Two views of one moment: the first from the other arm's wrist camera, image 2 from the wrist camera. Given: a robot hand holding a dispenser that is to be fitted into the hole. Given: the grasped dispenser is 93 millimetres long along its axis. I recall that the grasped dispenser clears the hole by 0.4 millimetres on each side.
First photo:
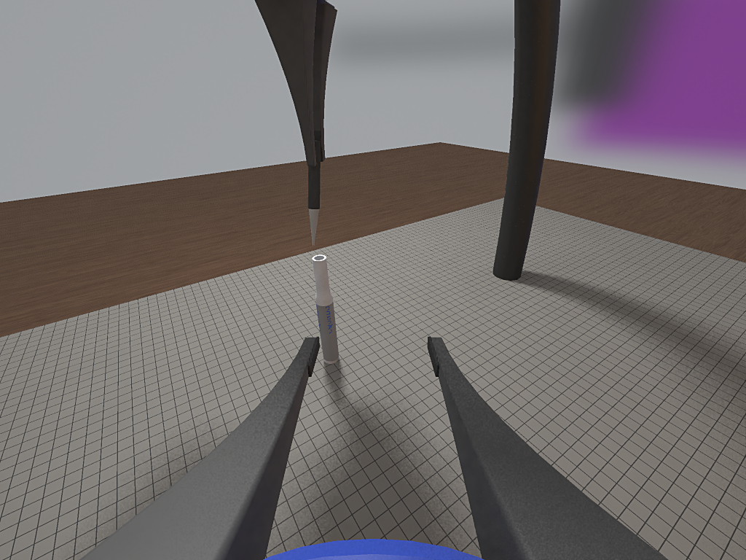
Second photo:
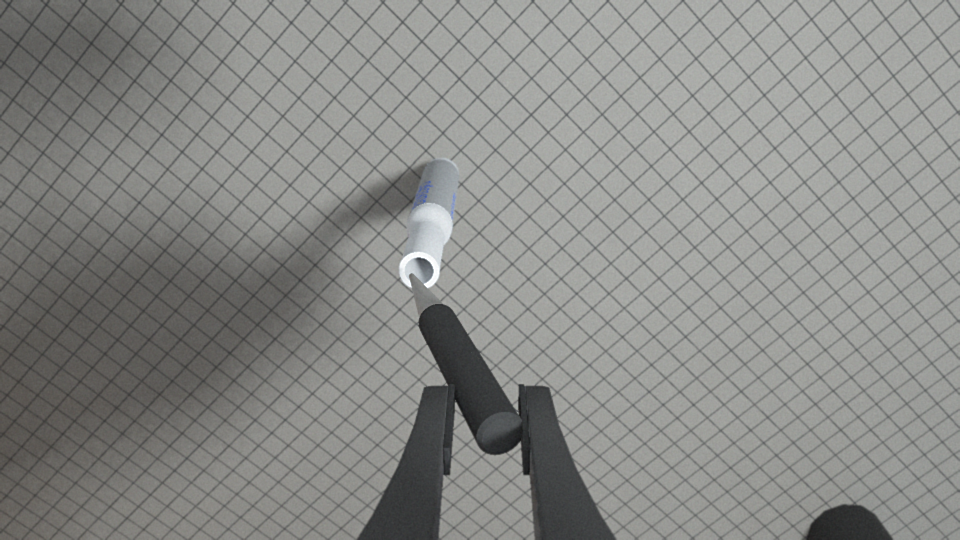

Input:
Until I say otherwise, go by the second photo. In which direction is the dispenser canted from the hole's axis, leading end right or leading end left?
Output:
left

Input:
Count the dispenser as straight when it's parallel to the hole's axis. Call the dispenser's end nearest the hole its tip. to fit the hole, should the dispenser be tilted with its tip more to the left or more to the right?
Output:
right

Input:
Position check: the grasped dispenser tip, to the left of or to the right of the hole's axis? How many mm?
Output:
2.1 mm left

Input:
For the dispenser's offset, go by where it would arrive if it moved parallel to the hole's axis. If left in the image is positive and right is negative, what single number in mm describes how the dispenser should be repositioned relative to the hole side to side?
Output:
-2.1 mm

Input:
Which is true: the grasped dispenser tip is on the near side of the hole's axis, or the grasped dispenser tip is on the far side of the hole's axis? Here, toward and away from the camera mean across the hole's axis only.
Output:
near side

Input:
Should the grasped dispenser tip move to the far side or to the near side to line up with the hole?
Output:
far side

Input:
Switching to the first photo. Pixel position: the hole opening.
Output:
(319, 257)

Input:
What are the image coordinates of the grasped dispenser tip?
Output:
(313, 245)

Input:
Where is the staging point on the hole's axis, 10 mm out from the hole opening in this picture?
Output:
(318, 248)

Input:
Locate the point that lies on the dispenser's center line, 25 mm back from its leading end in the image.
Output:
(313, 218)

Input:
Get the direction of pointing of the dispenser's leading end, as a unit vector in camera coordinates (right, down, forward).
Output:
[-0.06, 0.97, 0.25]

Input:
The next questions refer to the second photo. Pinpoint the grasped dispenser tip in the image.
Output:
(411, 275)

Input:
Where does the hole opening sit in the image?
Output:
(419, 270)

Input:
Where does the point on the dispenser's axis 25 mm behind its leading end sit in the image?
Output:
(429, 307)

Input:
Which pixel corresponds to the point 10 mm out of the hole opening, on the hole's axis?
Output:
(416, 281)

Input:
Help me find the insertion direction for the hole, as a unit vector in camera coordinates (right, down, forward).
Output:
[0.00, -0.37, 0.93]

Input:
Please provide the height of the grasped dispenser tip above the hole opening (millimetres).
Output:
13.8

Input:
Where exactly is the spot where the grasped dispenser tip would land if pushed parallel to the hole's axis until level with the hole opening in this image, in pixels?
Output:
(415, 260)

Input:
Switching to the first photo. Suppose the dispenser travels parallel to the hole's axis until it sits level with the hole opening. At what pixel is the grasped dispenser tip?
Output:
(315, 258)
